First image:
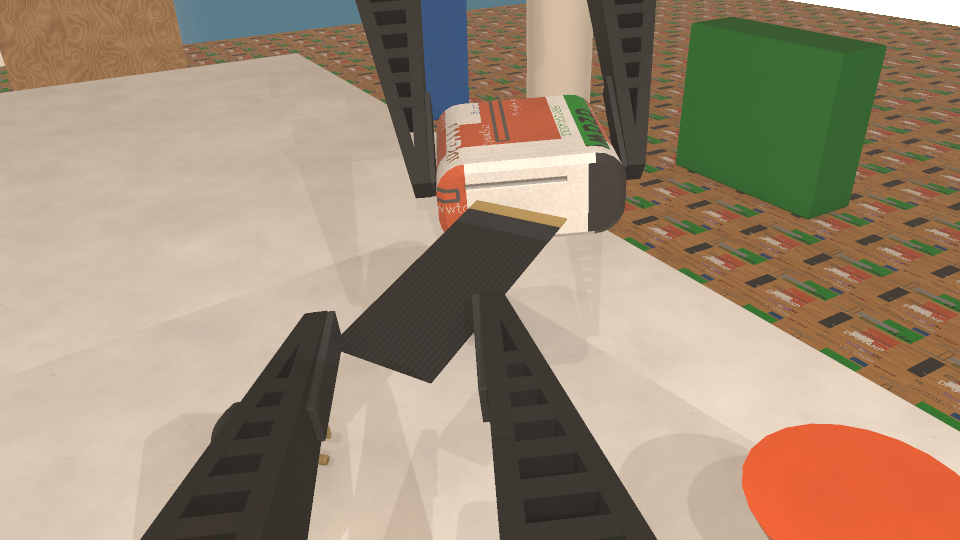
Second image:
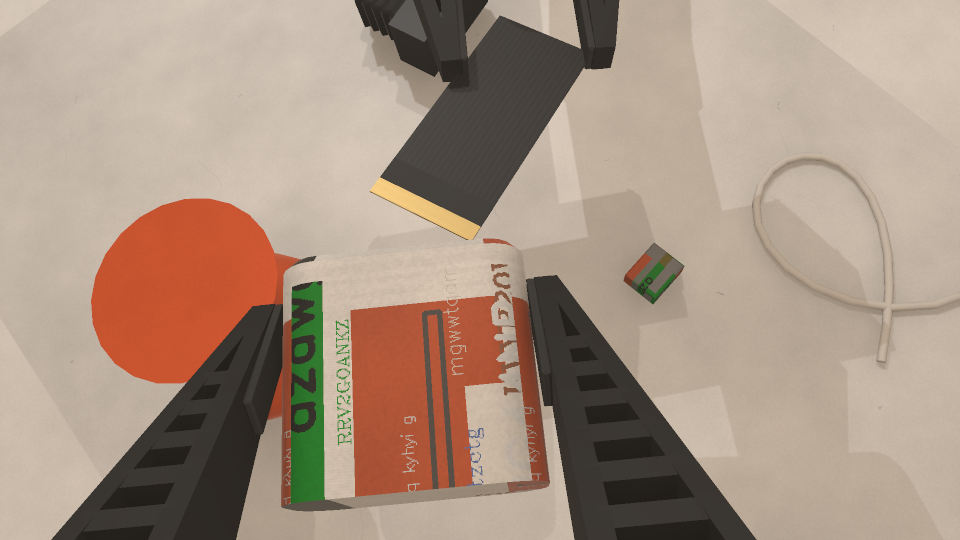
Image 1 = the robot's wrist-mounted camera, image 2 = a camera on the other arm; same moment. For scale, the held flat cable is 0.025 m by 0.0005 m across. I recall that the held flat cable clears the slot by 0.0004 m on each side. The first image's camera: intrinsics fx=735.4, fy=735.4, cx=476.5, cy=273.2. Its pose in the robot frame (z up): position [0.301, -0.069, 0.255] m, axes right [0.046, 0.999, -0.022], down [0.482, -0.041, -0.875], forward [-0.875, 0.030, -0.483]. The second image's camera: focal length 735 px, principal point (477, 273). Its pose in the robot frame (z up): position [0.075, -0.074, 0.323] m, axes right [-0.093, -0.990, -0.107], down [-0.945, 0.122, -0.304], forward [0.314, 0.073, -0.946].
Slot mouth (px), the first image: (516, 183)
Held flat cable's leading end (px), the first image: (520, 209)
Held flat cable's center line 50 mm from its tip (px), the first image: (402, 338)
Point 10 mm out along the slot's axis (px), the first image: (519, 201)
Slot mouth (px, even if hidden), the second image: (421, 252)
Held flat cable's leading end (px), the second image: (419, 216)
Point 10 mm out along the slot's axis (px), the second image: (418, 208)
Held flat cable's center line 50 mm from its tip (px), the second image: (529, 57)
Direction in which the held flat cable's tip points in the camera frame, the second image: [-0.49, 0.78, -0.38]
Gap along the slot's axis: 9.4 mm
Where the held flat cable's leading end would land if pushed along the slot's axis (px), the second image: (422, 257)
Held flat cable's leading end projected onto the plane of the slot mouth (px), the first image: (516, 192)

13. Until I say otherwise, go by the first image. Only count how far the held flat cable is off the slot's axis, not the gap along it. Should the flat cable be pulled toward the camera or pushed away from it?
pulled

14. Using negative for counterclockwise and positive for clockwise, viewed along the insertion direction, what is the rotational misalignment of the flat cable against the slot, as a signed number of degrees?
-2°

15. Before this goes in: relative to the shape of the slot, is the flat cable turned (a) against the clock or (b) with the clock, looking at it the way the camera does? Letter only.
a

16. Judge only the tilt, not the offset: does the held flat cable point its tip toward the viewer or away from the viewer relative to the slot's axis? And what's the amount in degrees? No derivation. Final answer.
Toward, 1°

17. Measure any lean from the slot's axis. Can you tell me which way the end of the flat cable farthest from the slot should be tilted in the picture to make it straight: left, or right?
Right

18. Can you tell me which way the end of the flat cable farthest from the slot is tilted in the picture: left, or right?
Left

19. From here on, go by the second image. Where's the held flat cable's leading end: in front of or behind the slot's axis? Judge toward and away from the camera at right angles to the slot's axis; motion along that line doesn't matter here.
Behind

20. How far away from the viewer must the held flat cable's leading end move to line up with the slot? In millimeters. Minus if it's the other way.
-2.6

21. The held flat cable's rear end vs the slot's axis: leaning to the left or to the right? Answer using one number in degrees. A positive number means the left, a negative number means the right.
-35

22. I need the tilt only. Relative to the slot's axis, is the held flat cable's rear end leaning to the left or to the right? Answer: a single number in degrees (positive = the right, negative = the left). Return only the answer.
35
